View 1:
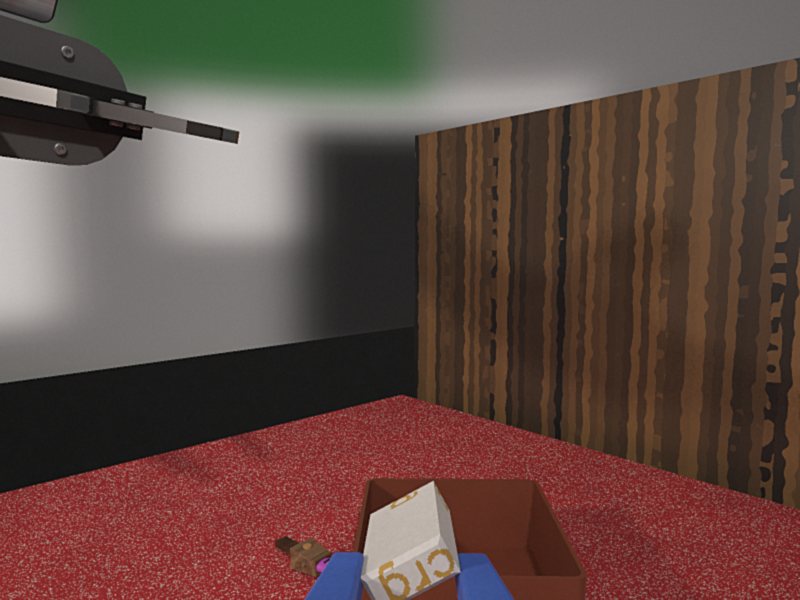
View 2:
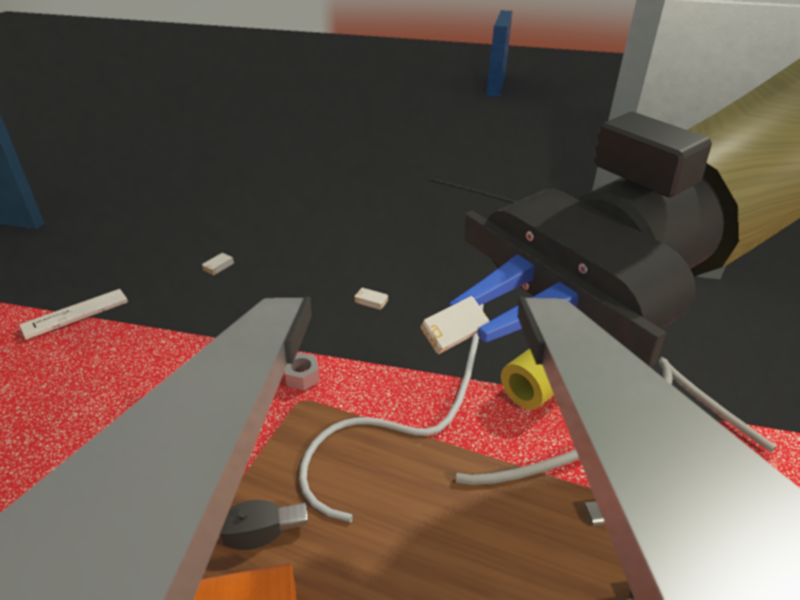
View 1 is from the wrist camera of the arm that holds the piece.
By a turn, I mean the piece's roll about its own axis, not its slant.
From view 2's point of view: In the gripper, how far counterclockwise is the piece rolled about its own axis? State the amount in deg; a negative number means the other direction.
-28.6

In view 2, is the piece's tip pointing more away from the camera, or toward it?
toward
